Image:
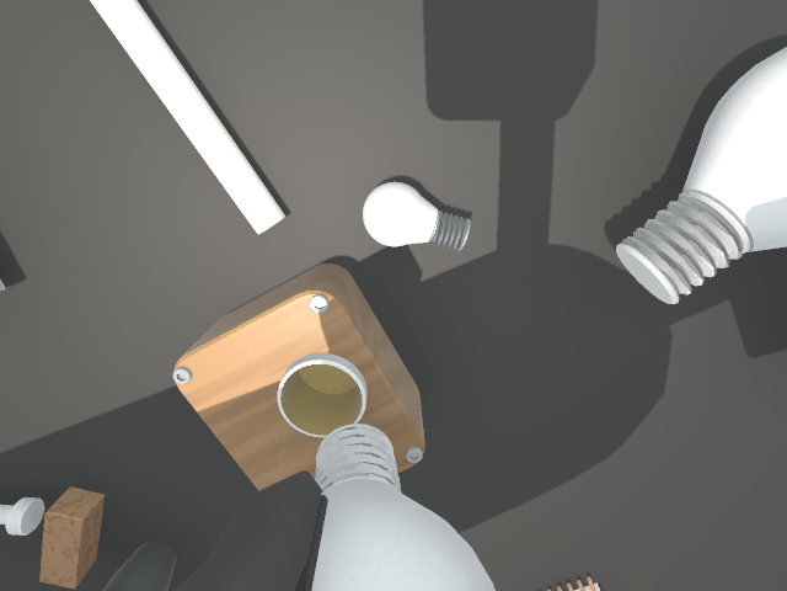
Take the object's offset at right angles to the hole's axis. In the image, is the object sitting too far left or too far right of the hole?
Right

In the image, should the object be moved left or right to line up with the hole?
Left

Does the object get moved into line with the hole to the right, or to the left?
left

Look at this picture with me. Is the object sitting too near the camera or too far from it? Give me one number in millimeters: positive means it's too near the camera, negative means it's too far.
-15.7 mm

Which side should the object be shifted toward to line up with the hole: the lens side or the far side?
the lens side

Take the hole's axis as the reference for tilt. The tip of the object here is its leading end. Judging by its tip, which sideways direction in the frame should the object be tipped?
Right
